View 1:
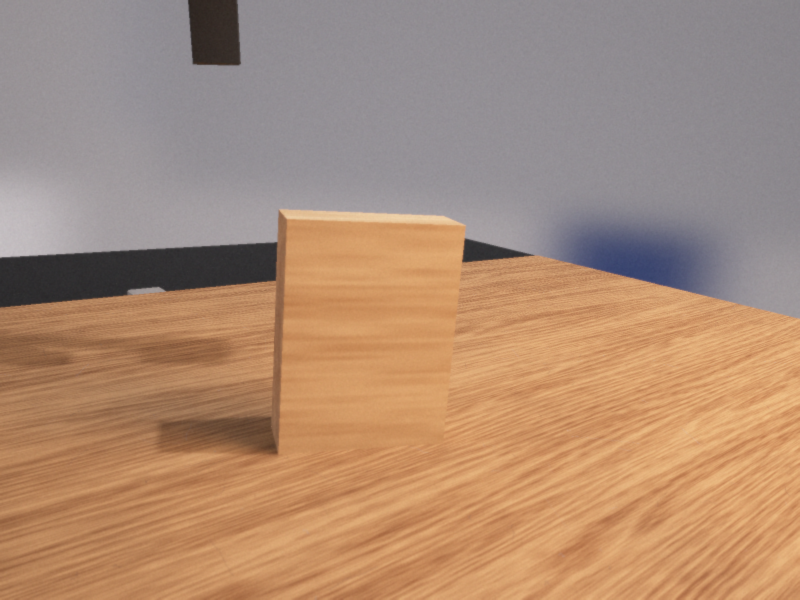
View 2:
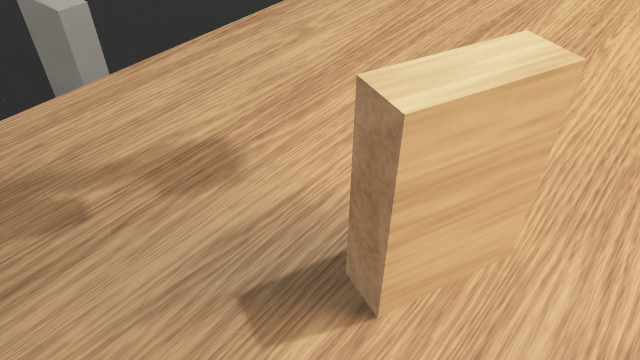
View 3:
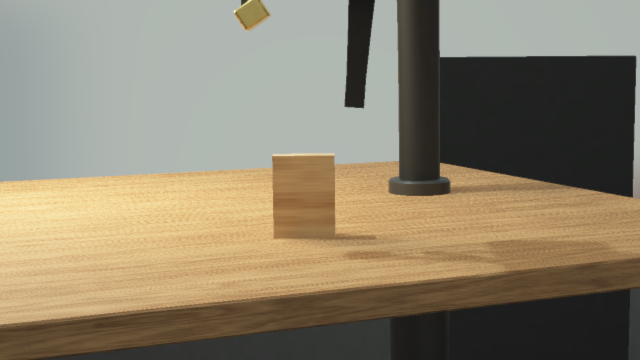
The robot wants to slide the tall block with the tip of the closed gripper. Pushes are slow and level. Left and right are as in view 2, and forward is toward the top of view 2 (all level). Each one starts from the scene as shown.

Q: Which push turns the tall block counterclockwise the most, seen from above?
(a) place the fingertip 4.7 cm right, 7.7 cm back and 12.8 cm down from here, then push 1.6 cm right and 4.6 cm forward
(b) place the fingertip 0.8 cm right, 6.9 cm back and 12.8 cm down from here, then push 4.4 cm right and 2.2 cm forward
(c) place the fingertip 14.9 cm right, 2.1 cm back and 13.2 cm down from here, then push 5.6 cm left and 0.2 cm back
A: (c)

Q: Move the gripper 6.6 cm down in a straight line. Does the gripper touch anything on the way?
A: No

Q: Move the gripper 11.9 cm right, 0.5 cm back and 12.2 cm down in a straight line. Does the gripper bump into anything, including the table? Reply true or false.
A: true
